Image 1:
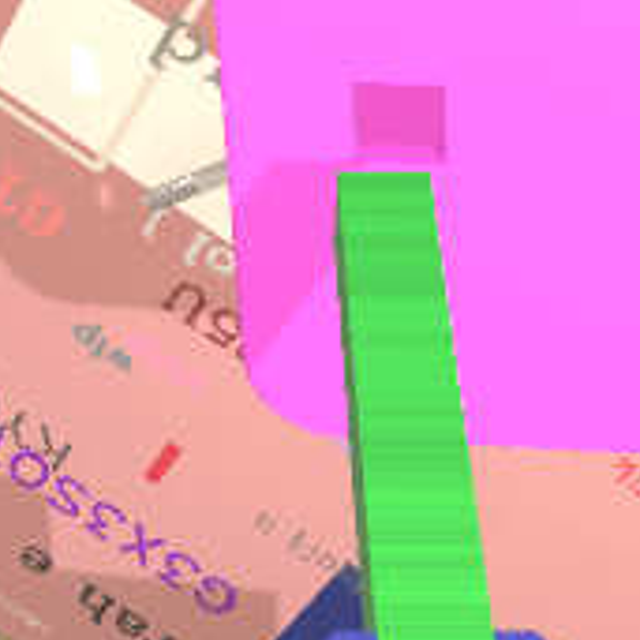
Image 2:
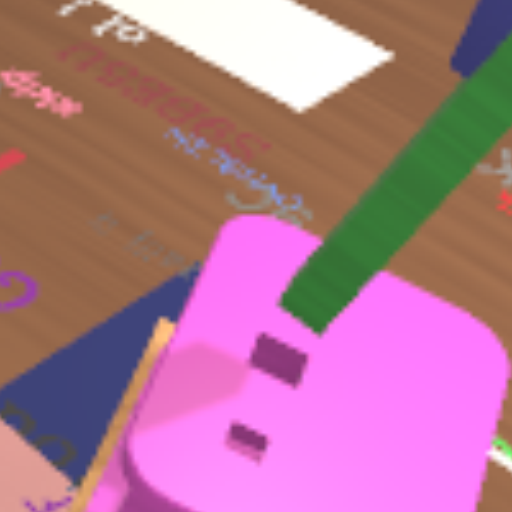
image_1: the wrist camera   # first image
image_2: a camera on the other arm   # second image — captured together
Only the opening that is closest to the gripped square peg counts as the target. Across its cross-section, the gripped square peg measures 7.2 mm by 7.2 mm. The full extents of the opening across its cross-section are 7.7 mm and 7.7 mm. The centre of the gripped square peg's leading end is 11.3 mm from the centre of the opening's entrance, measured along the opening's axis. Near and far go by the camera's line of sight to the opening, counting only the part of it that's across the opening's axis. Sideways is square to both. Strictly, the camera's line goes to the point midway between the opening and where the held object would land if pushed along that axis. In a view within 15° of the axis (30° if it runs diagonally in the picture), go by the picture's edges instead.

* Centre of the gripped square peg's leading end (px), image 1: (381, 208)
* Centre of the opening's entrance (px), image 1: (399, 123)
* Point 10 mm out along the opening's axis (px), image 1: (387, 191)
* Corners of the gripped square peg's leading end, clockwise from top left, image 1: (337, 172), (430, 172), (423, 243), (333, 243)
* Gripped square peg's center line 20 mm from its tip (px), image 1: (400, 387)
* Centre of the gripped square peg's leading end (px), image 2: (306, 305)
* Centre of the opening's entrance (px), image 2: (278, 360)
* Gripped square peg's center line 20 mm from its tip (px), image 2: (384, 217)
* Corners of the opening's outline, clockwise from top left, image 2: (260, 331), (309, 355), (297, 389), (246, 364)
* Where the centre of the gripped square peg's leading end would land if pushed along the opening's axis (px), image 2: (274, 362)
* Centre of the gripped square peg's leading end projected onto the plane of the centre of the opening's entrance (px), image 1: (394, 132)

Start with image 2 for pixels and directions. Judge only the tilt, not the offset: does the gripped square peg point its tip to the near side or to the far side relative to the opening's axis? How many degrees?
5° to the far side

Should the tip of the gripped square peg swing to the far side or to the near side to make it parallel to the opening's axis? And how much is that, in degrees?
5° to the near side

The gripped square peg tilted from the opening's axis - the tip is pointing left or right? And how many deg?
10° left

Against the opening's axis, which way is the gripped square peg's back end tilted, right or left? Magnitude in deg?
10° right

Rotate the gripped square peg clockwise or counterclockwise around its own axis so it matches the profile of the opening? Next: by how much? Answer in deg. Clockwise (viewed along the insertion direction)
5° counterclockwise

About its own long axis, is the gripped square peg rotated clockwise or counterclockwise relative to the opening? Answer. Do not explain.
Clockwise
